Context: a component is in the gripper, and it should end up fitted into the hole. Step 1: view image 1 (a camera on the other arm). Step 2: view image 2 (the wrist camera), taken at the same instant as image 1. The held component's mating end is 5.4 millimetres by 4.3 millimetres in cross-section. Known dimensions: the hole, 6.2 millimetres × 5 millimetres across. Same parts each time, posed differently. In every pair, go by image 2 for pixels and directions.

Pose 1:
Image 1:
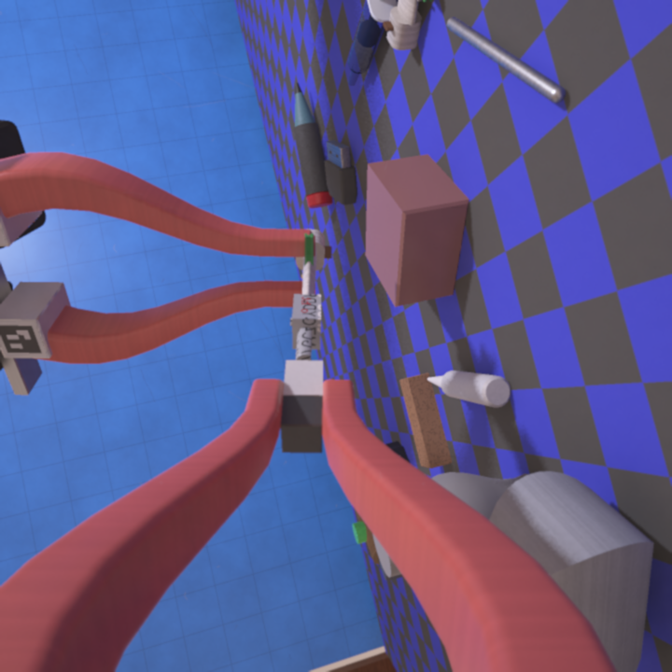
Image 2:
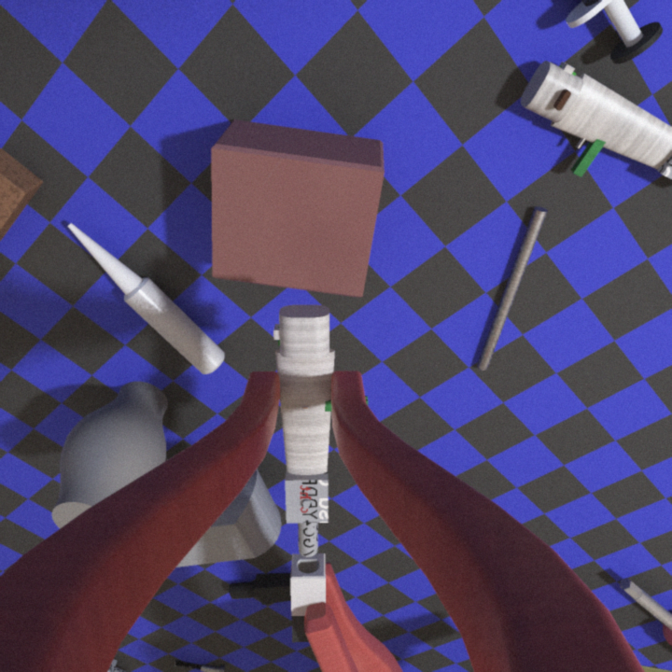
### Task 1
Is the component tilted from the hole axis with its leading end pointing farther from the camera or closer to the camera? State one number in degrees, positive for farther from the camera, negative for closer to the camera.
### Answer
0

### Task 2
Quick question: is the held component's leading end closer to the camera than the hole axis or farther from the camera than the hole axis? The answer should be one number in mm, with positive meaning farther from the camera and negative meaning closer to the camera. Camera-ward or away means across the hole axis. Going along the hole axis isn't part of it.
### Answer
0.0

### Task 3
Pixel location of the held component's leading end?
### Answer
(308, 550)

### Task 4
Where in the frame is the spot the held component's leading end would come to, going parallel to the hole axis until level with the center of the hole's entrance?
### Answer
(308, 564)

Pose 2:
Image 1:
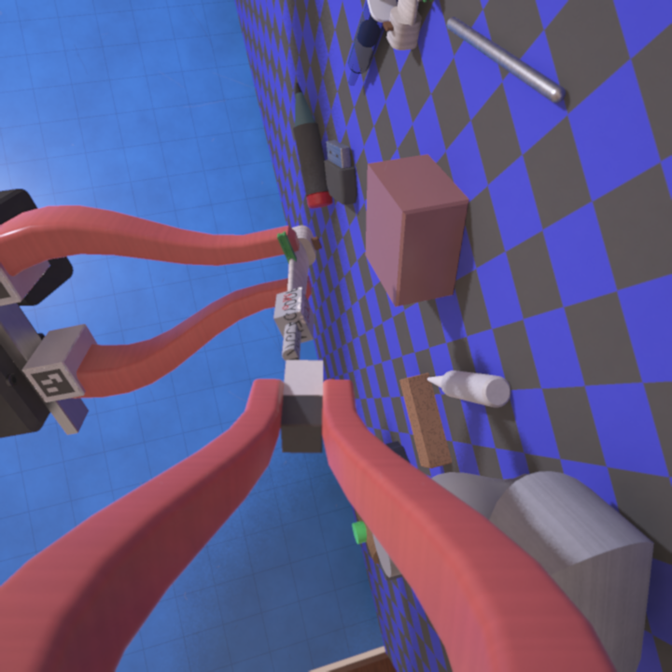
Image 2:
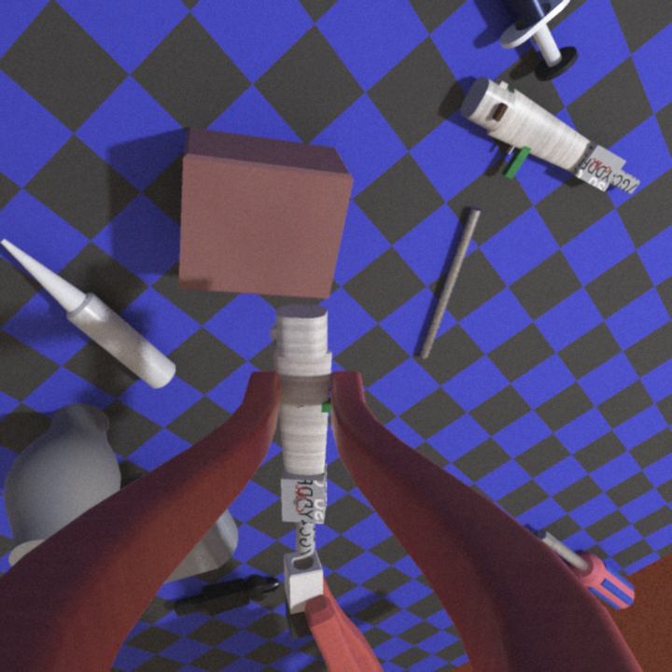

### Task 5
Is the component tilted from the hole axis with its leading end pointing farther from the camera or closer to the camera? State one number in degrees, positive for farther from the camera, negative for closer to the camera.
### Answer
0

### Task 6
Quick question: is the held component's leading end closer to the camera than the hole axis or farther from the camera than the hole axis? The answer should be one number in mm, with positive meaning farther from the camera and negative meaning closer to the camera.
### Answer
-3.8

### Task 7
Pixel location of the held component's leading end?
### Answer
(305, 549)

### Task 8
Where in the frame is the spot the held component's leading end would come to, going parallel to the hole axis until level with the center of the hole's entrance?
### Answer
(305, 571)

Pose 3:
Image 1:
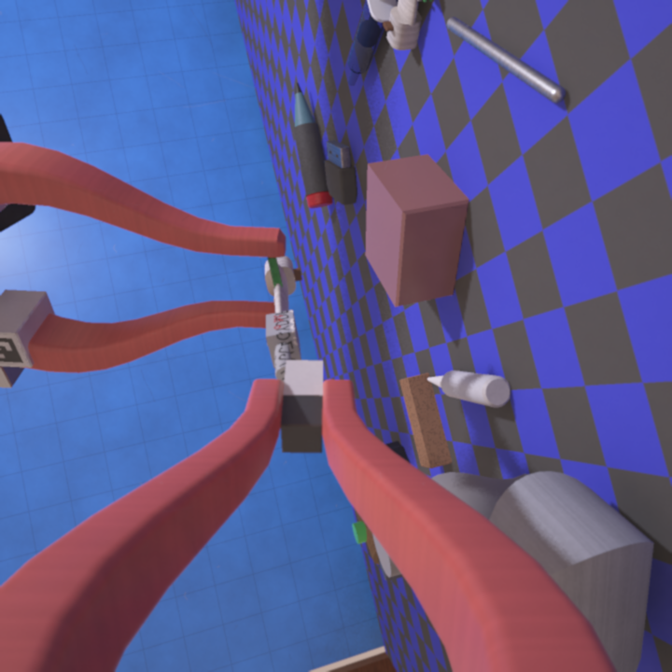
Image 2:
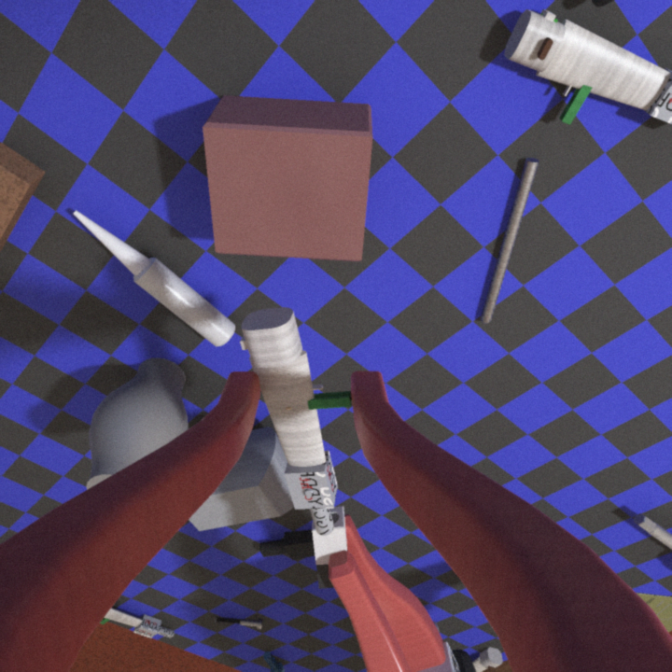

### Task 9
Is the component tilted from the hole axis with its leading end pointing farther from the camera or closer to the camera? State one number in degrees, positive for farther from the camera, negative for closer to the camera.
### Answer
5

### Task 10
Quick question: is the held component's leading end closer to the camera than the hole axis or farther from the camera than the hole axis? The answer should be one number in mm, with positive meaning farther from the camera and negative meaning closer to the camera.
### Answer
-5.2

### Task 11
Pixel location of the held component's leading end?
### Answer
(325, 528)

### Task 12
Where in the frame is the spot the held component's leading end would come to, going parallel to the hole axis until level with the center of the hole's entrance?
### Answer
(325, 530)

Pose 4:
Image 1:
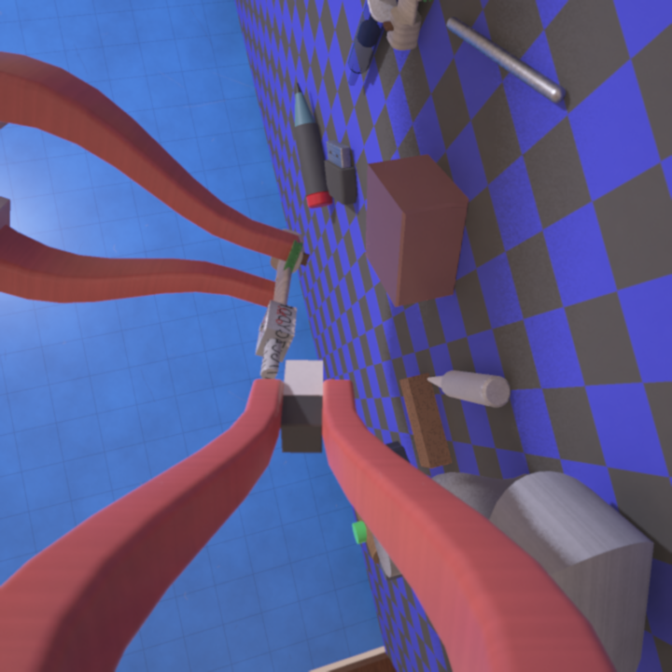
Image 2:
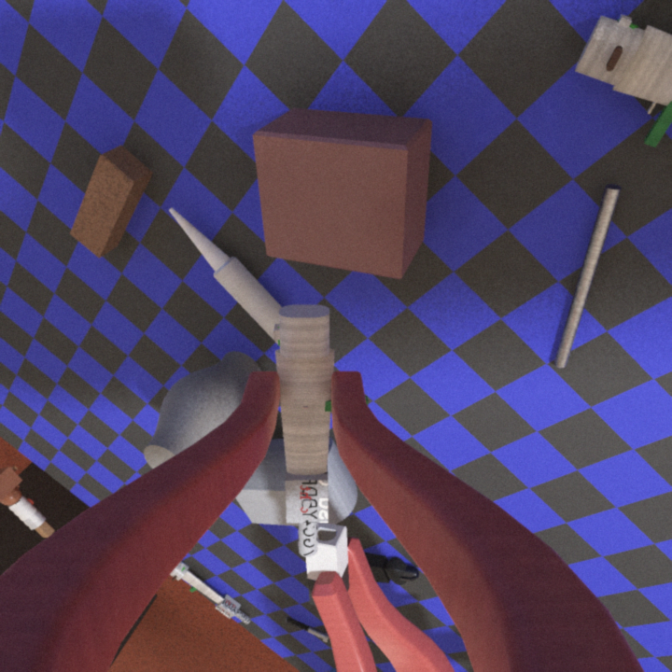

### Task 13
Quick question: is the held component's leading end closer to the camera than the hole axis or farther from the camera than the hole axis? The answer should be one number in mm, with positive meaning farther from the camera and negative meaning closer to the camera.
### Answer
-7.9

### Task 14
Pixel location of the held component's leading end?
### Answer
(308, 550)

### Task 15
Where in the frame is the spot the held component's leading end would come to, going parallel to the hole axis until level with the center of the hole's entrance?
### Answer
(308, 553)
